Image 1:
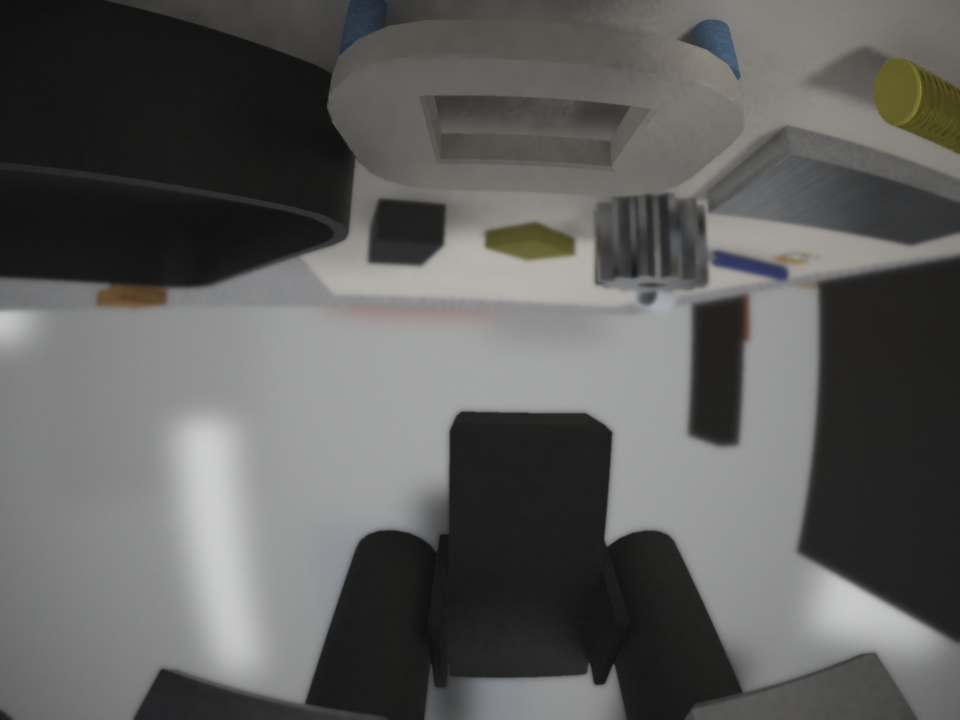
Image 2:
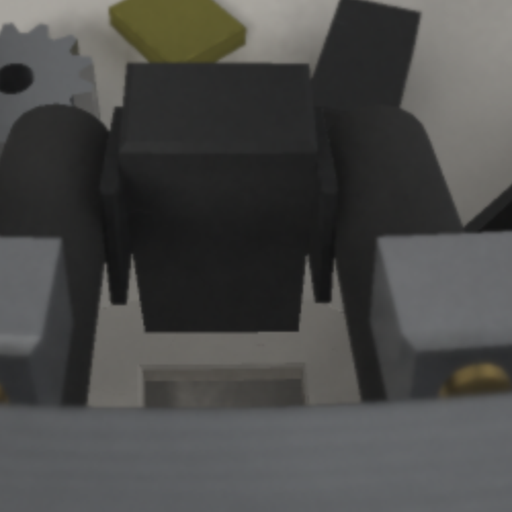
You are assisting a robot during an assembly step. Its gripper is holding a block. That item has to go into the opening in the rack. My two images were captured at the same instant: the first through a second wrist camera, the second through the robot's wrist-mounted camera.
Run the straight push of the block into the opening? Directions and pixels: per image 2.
Yes. It's lined up and straight, so slide it straight in.
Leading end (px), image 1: (527, 417)
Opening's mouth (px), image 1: (533, 136)
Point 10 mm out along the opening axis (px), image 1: (533, 202)
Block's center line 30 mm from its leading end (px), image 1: (518, 612)
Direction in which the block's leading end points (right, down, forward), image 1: [0.02, -1.00, 0.00]
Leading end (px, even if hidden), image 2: (220, 294)
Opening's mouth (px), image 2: (224, 420)
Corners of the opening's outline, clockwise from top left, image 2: (141, 367), (302, 365), (312, 474), (140, 477)
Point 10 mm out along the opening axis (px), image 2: (223, 396)
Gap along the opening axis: 38.7 mm
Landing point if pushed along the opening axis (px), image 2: (224, 411)
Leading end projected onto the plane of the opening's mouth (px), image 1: (531, 141)
